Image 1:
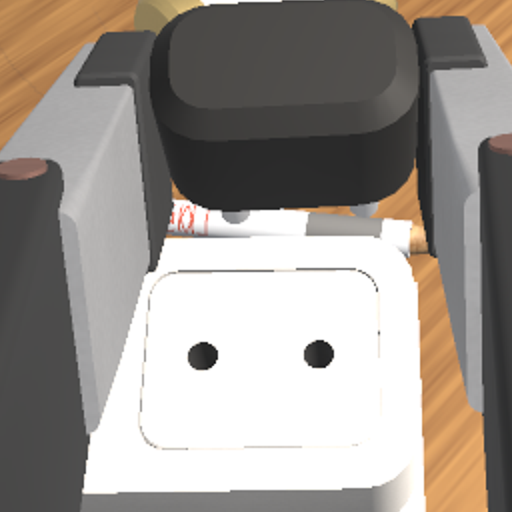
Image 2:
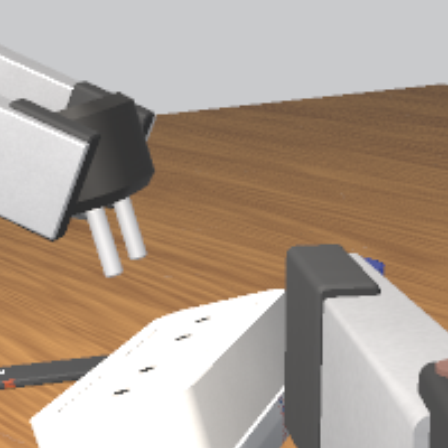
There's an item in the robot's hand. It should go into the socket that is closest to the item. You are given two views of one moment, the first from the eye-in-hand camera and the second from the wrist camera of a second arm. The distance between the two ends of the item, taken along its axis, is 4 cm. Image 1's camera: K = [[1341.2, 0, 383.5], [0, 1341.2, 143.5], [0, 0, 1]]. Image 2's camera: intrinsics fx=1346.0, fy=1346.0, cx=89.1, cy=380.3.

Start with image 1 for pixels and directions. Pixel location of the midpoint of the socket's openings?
[260, 355]
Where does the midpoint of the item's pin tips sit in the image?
[300, 209]
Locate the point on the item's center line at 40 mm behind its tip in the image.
[282, 54]
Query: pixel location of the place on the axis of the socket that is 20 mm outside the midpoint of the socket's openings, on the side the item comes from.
[250, 304]
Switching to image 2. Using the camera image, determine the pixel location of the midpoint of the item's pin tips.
[127, 266]
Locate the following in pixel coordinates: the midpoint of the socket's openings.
[134, 380]
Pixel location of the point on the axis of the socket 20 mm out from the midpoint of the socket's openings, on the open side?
[111, 306]
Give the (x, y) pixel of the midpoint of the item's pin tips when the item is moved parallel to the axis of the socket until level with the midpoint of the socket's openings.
[162, 381]
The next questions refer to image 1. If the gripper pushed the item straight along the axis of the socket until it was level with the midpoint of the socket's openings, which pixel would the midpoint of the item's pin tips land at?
[309, 294]
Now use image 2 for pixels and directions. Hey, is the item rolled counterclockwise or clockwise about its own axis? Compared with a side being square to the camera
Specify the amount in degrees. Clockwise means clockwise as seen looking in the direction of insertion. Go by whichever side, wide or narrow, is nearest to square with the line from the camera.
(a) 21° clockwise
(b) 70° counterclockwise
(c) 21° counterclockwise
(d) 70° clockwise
a
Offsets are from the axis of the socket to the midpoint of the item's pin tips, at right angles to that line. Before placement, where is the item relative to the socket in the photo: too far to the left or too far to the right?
It's too far to the right.
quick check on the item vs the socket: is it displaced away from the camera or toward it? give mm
toward the camera, 11.5 mm
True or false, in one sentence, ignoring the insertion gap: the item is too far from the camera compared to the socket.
False, it is not too far from the camera.
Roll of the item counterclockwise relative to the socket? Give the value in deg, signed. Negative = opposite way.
2
